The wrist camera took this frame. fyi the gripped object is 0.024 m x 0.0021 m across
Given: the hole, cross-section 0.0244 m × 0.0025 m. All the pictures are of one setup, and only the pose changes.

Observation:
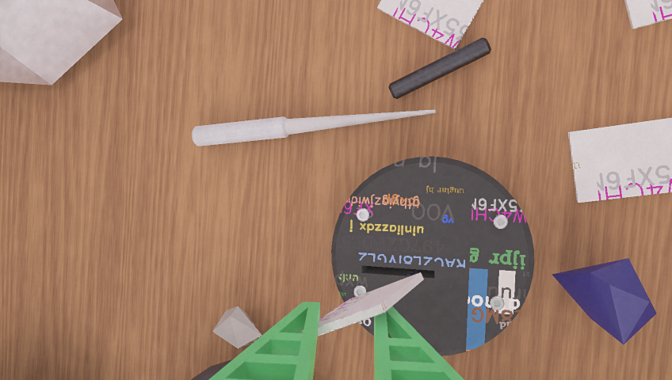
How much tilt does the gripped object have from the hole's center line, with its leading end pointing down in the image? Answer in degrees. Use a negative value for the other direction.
-4
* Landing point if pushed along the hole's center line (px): (397, 272)
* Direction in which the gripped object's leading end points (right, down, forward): [0.42, -0.10, 0.90]

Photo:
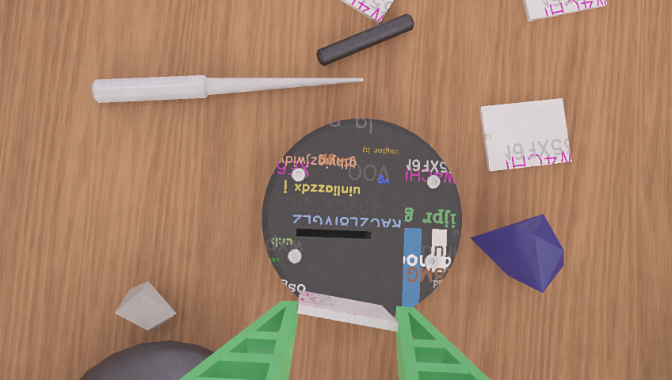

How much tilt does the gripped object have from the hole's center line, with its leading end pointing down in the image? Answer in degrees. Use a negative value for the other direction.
0
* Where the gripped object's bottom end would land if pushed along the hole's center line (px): (332, 293)
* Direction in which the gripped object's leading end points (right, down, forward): [-0.05, 0.07, 1.00]

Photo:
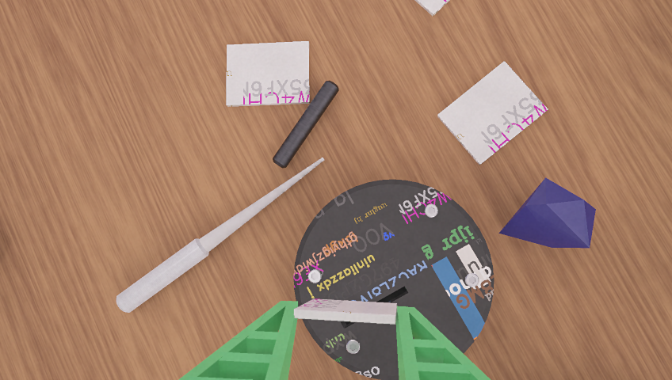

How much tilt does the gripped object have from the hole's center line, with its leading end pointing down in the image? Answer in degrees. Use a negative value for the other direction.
-1
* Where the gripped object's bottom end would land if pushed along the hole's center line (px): (358, 299)
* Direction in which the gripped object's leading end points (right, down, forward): [0.11, 0.11, 0.99]

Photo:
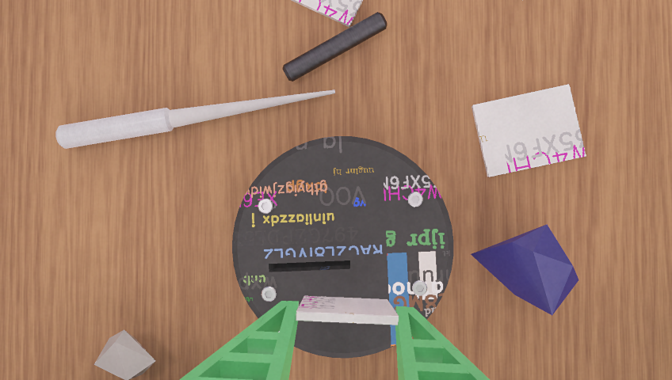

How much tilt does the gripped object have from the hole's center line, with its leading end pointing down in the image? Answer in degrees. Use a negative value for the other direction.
1
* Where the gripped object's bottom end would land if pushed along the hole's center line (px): (345, 298)
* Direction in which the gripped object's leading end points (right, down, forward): [0.01, 0.07, 1.00]

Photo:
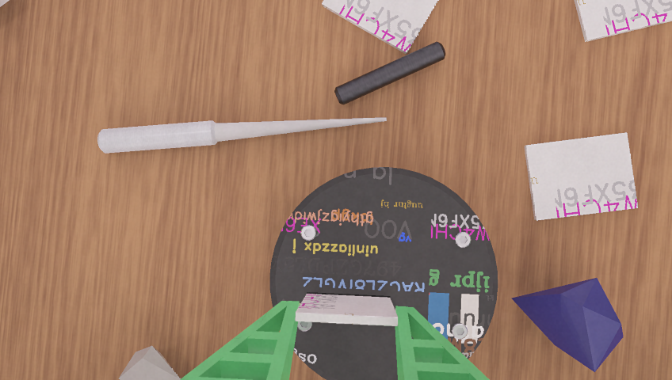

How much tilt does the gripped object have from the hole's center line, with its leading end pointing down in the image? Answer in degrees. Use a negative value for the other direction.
0
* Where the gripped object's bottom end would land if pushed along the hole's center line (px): (348, 298)
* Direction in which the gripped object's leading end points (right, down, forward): [0.03, 0.04, 1.00]
